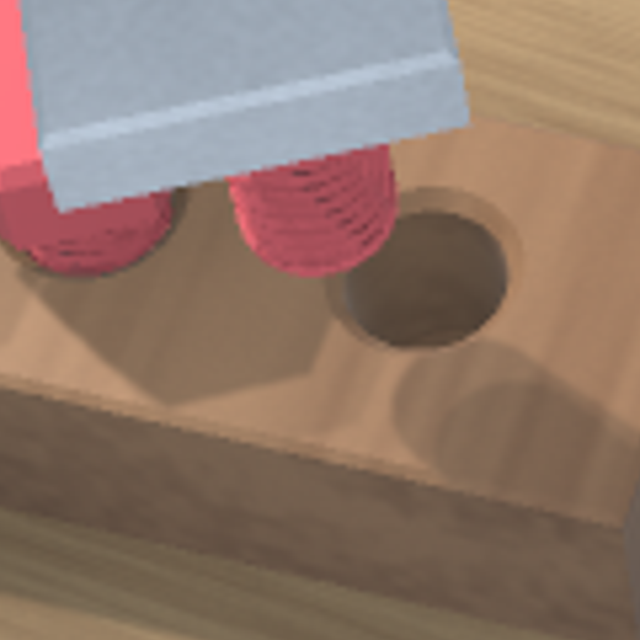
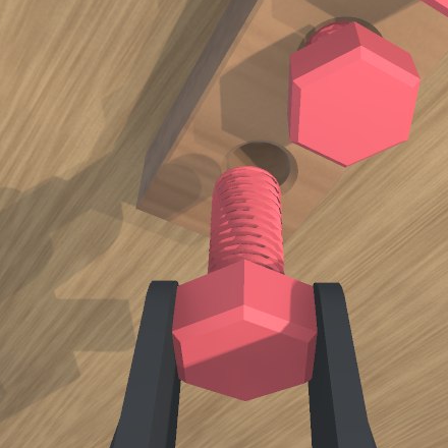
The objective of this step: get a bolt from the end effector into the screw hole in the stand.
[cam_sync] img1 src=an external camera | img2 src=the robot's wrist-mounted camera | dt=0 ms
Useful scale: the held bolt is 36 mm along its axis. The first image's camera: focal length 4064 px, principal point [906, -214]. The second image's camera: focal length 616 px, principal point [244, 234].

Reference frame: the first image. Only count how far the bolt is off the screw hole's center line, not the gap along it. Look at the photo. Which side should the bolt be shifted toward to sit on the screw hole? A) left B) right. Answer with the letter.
B
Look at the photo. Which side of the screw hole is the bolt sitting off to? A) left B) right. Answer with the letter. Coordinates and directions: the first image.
A
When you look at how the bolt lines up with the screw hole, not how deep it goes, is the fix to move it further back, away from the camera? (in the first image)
Yes
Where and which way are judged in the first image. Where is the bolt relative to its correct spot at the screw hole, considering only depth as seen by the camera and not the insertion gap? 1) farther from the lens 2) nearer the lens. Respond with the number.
2
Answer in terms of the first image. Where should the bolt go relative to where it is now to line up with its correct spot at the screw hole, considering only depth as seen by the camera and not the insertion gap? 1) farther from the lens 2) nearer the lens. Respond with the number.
1
